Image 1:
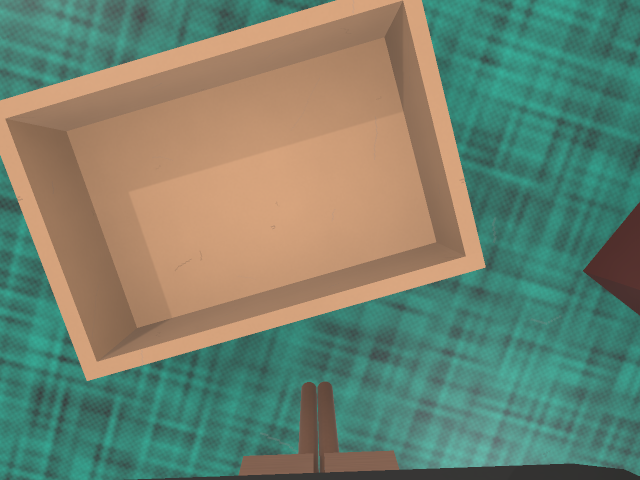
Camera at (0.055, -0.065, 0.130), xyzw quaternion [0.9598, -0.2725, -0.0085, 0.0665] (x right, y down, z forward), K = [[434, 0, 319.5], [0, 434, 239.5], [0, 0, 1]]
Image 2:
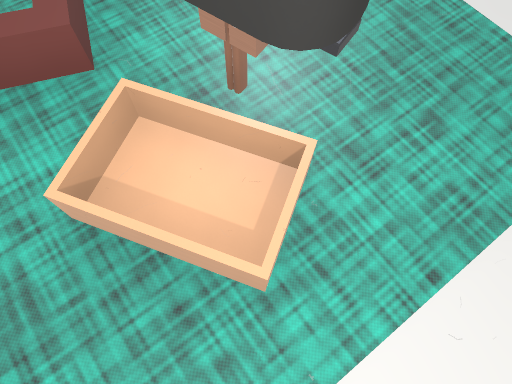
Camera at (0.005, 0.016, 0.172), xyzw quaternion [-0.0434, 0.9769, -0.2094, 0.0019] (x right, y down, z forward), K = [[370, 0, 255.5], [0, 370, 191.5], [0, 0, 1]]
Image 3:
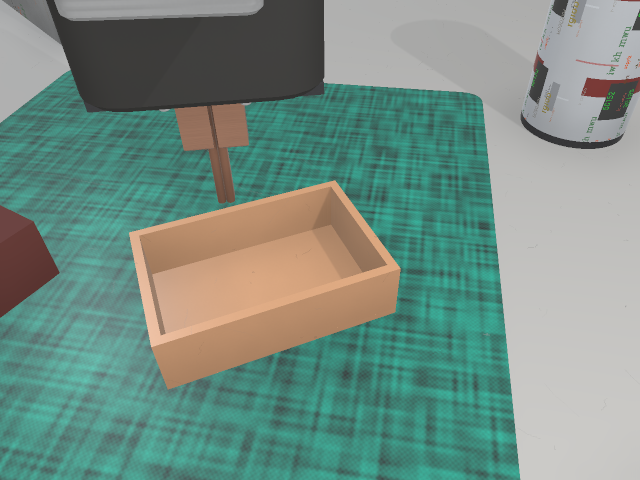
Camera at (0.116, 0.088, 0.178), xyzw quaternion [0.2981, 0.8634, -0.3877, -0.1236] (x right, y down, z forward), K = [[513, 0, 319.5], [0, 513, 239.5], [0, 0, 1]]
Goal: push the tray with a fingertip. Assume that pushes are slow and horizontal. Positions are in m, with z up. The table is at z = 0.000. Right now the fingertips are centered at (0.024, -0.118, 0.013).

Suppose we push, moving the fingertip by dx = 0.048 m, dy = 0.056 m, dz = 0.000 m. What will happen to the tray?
It slides, and turns counterclockwise by about 40° (seen from above).

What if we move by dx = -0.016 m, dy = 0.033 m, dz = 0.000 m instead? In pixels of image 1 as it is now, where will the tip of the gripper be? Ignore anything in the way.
(206, 332)

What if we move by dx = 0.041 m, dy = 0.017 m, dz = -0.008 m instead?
(404, 267)

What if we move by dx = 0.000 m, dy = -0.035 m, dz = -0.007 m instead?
(375, 474)
